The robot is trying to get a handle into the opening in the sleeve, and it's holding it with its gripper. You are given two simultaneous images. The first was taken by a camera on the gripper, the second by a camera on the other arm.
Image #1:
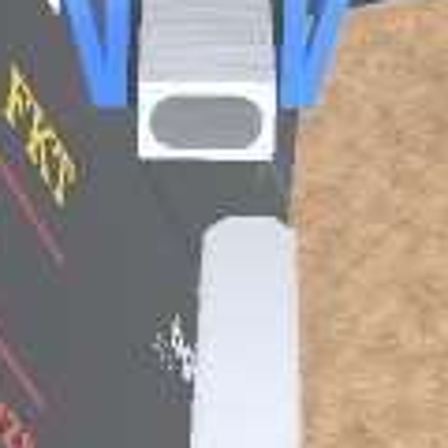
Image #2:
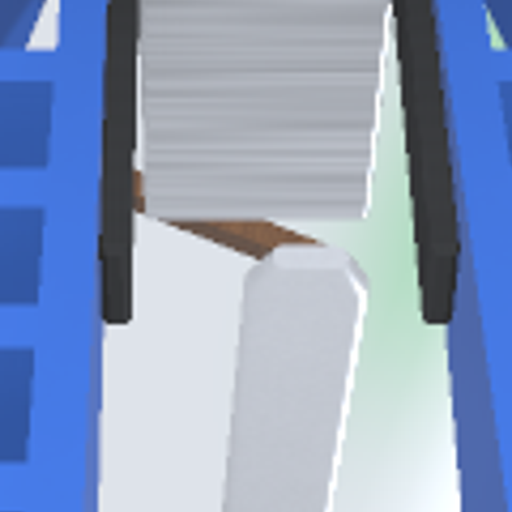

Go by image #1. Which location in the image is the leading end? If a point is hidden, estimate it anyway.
[250, 225]
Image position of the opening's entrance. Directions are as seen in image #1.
[206, 122]
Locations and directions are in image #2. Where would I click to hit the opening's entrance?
[255, 168]
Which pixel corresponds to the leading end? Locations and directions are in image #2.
[310, 257]
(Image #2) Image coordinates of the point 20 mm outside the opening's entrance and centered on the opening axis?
[250, 301]
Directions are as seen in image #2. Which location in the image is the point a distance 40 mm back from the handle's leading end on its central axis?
[280, 481]
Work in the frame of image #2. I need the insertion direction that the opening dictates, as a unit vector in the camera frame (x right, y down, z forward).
[0.00, -0.62, -0.78]
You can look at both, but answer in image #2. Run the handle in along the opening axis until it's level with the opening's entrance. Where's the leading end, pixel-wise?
[321, 125]
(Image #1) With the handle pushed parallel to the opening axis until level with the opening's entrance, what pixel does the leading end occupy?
[246, 154]
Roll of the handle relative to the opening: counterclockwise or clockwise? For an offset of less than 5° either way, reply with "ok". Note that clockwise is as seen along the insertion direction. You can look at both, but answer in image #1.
ok
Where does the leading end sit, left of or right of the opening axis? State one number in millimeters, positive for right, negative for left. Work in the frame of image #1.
4.7
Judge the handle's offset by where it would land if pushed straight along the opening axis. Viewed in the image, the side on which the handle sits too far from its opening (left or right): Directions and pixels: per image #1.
Right
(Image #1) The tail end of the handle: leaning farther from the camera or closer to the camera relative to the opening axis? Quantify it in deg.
closer, 1°
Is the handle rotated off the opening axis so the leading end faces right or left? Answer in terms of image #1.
right
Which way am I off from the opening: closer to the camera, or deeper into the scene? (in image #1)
Deeper into the scene.
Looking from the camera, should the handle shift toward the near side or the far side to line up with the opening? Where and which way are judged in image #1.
Near side
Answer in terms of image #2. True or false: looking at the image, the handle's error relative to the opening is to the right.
True
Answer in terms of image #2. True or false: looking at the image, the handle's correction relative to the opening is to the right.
False
